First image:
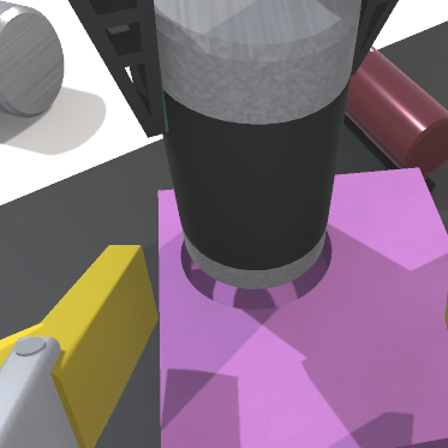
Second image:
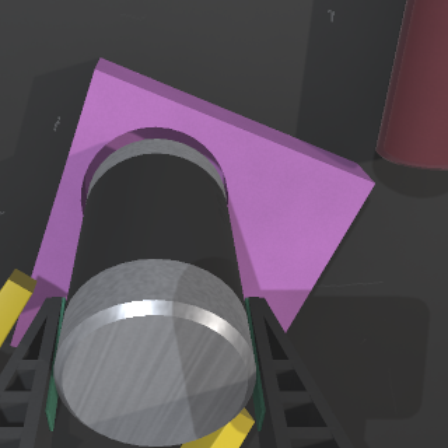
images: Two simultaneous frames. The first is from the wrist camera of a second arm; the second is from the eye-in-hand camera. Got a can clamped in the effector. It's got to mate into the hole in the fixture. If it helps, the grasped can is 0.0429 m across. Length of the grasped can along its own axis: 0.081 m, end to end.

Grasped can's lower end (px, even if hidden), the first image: (255,233)
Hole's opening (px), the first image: (257,248)
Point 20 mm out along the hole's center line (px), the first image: (253,202)
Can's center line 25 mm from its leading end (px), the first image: (254,178)
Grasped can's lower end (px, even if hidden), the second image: (156,203)
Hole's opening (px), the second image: (154,202)
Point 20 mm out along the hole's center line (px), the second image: (154,227)
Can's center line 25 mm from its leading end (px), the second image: (156,245)
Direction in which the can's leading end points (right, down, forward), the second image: [0.01, -0.65, 0.76]
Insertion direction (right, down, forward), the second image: [0.00, -0.55, 0.84]
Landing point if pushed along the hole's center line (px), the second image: (156,197)
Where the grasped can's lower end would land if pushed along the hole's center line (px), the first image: (256,244)
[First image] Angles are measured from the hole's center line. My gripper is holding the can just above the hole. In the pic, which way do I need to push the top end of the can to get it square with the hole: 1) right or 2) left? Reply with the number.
2
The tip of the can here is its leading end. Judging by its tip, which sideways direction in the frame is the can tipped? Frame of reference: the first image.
Left
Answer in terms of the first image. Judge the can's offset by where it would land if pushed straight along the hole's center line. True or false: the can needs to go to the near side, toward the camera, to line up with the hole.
True
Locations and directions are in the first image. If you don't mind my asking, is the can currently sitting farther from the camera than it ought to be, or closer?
farther
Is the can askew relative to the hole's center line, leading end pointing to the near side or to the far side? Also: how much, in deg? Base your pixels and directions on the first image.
7° to the far side
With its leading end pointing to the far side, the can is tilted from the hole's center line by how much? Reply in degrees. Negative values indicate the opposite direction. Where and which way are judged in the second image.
-7
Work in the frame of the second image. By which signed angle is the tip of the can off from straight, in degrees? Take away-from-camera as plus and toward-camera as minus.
-7°
